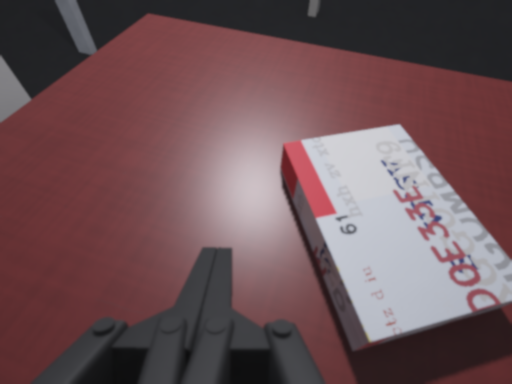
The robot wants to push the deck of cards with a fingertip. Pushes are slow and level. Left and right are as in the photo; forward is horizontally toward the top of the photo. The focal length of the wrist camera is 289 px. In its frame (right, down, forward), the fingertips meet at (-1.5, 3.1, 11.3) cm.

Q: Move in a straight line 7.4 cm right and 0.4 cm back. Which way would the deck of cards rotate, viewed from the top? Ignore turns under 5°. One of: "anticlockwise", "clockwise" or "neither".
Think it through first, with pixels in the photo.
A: The push goes from (217, 272) to (409, 283).
In the photo, it goes mostly right.
The center of mass is at (380, 216). Projected to the push's height, it's at (383, 212).
The push's line passes below the center of mass.
Pushing right, below the center of mass, turns it counterclockwise.
Answer: anticlockwise
